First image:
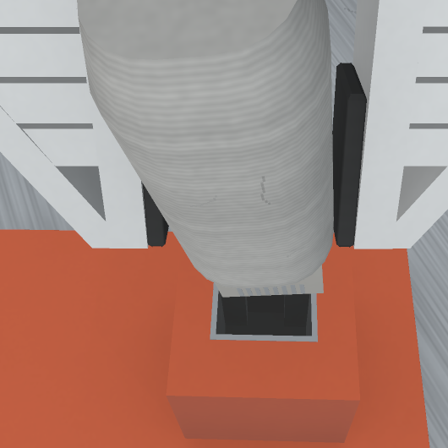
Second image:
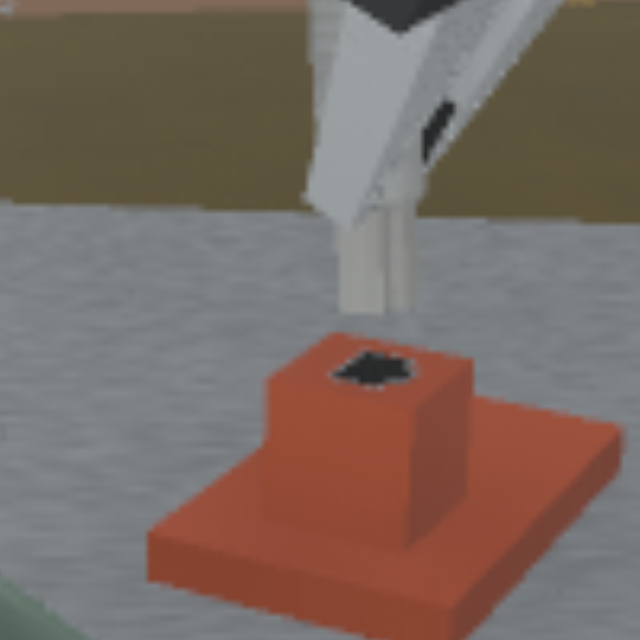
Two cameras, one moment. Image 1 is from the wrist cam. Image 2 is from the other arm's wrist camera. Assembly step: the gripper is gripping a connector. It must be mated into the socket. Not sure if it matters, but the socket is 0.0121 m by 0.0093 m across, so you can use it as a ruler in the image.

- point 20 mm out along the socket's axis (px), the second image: (378, 236)
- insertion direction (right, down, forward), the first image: [0.03, 0.57, 0.82]
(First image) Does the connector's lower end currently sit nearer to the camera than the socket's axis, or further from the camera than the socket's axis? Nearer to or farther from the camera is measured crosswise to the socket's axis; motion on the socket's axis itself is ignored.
further
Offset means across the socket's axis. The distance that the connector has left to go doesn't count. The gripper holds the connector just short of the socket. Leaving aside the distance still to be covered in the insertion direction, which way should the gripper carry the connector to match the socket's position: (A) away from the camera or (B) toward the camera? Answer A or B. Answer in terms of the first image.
B
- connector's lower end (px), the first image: (272, 268)
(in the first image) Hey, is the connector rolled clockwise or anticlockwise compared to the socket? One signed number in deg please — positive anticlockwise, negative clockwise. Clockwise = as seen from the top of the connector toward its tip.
+2
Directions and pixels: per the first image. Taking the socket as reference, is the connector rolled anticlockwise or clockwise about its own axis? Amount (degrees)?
anticlockwise, 2 degrees
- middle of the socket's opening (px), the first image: (264, 308)
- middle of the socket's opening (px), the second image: (371, 369)
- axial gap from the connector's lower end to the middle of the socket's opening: 0.0099 m
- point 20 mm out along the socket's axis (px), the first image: (262, 232)
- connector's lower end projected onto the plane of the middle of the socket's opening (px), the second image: (374, 372)
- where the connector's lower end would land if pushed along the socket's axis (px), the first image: (272, 302)
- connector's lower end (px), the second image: (378, 307)
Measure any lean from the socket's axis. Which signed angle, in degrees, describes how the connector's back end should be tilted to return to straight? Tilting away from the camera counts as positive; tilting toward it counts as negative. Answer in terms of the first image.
+8°
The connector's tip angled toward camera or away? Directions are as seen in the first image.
away
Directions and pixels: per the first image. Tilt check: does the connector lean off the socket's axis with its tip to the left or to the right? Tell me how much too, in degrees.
right, 5 degrees
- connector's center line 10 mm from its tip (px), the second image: (374, 237)
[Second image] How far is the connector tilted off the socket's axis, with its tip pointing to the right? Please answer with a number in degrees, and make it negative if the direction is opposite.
+6
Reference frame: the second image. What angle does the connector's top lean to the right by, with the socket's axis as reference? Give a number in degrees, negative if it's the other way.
-6
